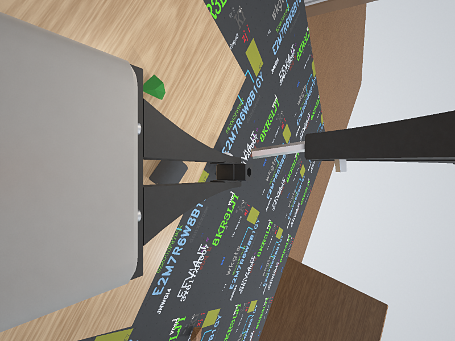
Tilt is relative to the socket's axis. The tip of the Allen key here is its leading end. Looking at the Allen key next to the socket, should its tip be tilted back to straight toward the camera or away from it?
Its tip should be tilted back away from the camera.
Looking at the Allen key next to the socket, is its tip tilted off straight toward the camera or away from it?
Its tip is tilted off toward the camera.
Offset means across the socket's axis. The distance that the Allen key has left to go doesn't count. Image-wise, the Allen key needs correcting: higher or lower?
Lower
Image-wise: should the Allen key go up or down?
Down
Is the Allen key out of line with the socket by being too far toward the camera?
Yes
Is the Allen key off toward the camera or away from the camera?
toward the camera
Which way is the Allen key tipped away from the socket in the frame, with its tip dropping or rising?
dropping
